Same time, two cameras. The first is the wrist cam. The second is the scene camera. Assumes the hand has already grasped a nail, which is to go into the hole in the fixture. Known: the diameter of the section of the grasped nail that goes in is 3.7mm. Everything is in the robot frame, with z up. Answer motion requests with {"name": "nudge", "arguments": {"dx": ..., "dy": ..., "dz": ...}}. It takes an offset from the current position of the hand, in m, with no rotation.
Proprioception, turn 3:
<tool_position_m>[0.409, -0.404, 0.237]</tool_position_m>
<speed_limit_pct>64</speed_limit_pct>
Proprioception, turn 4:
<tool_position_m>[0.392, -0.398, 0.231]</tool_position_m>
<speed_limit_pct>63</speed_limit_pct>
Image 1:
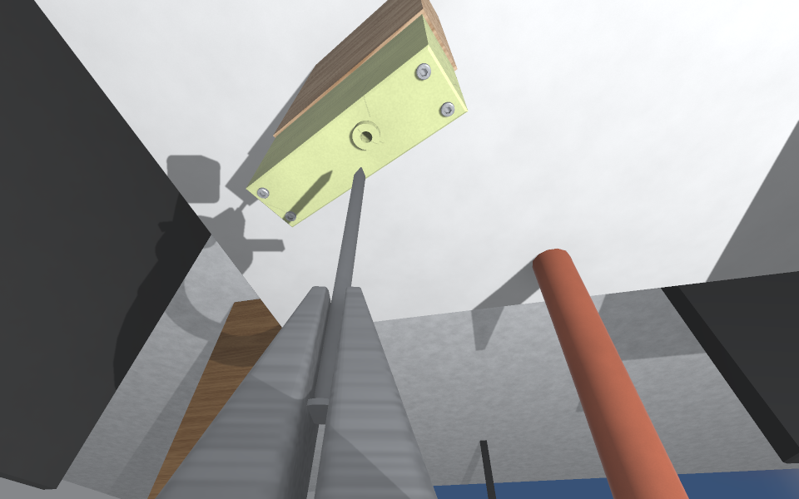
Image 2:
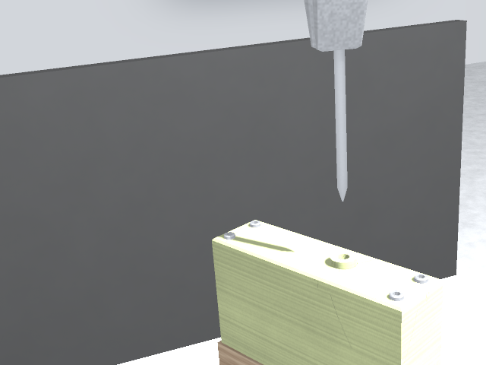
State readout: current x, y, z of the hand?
[0.392, -0.398, 0.231]
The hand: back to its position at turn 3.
{"name": "nudge", "arguments": {"dx": 0.017, "dy": -0.006, "dz": 0.006}}
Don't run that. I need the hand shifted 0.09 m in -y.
{"name": "nudge", "arguments": {"dx": 0.000, "dy": -0.090, "dz": 0.000}}
